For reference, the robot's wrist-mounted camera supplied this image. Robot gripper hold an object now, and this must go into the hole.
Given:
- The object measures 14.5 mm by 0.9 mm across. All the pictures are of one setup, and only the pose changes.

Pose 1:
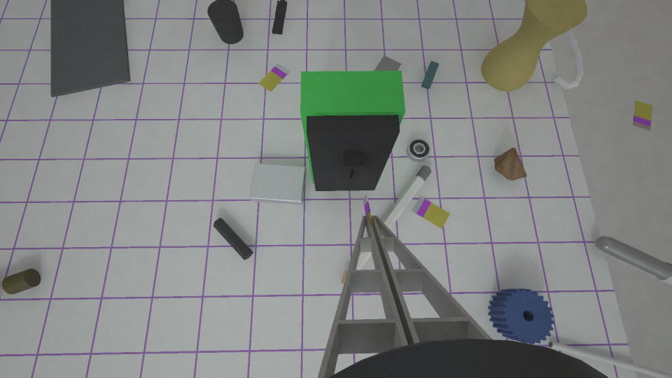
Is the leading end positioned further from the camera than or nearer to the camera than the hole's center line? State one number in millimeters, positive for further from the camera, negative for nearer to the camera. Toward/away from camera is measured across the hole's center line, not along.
2
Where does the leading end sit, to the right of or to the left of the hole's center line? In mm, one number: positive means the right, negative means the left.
7
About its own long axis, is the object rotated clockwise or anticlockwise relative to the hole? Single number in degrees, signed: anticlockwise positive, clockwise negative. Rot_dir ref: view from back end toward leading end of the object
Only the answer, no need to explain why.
0
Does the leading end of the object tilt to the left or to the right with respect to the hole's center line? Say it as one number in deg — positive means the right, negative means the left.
-9
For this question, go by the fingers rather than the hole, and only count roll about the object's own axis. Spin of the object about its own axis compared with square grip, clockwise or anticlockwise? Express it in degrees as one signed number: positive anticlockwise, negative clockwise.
0
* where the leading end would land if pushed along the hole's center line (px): (363, 174)

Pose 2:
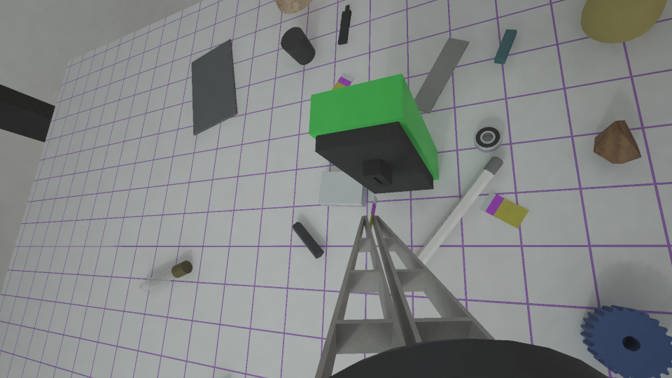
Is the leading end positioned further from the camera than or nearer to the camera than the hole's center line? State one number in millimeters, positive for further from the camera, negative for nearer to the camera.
-4
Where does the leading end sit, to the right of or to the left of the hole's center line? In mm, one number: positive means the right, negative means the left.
-1
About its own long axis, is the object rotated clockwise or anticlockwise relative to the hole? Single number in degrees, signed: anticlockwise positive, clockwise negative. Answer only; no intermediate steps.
-16
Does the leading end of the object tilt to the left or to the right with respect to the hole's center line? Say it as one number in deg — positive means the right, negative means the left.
10
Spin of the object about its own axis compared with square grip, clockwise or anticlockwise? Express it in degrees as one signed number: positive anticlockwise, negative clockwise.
12
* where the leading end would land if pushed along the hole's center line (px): (375, 178)

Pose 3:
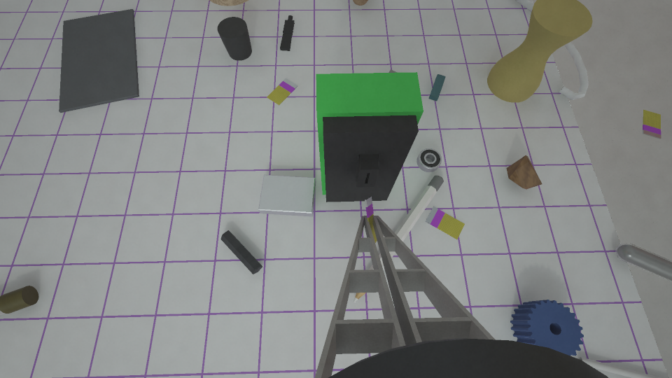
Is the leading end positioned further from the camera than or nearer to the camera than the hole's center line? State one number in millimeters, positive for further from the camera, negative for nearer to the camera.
3
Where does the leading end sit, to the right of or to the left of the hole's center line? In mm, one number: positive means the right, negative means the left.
0
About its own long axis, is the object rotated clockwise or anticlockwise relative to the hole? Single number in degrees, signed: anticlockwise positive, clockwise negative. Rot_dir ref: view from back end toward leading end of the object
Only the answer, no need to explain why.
21
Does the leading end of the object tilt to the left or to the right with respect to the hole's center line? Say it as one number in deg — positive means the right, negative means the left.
-3
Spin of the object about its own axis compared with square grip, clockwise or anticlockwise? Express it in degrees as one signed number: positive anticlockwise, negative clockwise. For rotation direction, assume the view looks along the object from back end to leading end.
19
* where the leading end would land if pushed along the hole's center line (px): (366, 180)

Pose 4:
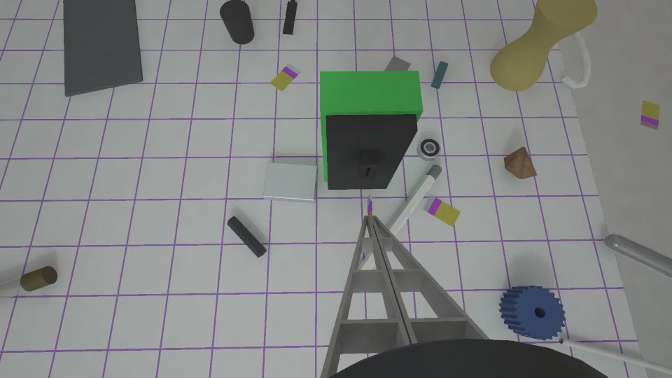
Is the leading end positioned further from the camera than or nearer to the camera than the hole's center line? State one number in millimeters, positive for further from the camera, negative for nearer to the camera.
0
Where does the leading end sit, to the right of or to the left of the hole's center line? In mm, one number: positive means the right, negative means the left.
0
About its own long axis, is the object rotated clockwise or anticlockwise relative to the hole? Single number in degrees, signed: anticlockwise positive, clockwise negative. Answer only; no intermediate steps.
0
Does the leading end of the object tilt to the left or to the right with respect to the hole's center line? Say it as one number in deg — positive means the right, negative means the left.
0
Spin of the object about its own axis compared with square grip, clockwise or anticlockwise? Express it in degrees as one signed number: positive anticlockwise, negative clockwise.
0
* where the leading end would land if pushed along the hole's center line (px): (367, 172)

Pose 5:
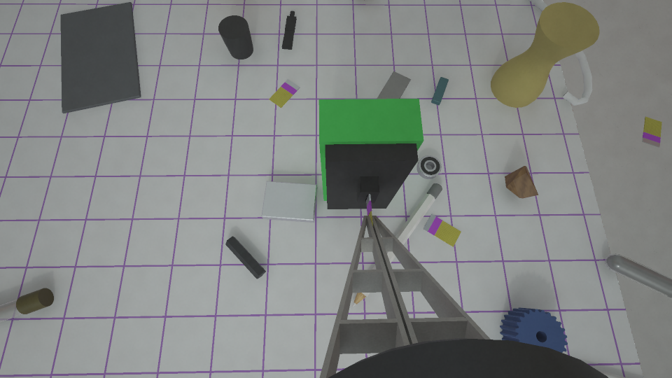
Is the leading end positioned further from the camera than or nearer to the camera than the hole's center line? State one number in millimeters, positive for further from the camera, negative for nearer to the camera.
-2
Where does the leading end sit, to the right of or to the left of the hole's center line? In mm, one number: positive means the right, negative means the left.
0
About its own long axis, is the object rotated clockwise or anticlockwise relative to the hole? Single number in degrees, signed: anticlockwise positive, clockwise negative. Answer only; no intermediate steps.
0
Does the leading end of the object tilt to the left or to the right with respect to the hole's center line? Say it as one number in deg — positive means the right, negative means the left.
-2
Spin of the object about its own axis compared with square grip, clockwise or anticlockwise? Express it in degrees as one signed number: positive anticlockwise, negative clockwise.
0
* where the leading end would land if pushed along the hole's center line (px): (368, 197)

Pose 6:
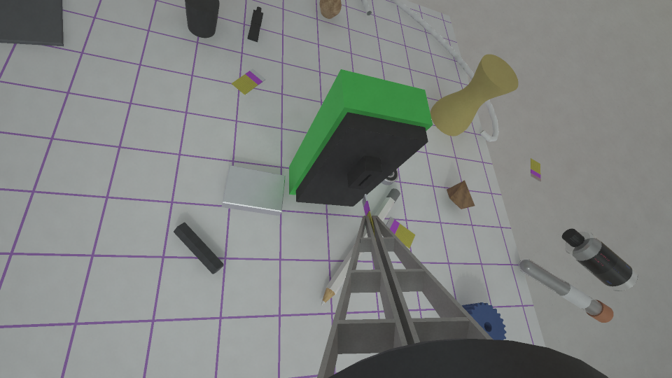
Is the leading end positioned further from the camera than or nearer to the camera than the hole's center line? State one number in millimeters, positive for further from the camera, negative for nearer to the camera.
3
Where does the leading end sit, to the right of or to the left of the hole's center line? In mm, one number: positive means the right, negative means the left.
-1
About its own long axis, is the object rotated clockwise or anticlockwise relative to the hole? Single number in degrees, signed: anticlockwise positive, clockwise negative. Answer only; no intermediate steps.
21
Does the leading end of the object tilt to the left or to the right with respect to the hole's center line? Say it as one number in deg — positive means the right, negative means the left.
-7
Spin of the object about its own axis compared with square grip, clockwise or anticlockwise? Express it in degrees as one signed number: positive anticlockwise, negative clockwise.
-1
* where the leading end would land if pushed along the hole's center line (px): (362, 182)

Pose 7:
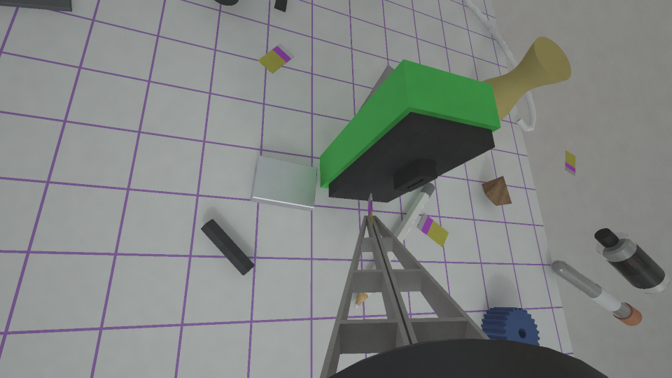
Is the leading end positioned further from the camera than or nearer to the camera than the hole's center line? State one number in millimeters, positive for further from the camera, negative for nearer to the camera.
15
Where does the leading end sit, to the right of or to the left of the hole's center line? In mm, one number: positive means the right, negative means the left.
-25
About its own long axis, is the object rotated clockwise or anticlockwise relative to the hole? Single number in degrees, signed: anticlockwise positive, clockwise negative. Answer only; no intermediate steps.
21
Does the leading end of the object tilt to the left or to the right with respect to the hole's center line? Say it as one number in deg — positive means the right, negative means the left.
2
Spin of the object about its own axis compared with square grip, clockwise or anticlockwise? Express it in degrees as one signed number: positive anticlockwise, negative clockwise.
0
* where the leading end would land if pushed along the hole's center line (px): (369, 196)

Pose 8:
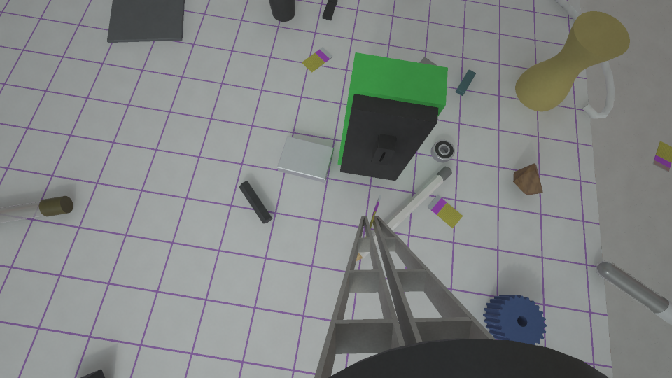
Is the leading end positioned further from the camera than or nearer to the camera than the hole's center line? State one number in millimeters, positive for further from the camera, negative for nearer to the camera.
-6
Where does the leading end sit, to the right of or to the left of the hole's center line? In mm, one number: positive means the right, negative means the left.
1
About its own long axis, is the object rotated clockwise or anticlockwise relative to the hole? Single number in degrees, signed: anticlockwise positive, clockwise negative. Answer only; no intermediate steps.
2
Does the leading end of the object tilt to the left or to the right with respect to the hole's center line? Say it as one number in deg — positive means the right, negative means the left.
10
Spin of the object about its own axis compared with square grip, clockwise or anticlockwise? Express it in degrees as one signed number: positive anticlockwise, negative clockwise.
0
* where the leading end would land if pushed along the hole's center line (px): (384, 153)
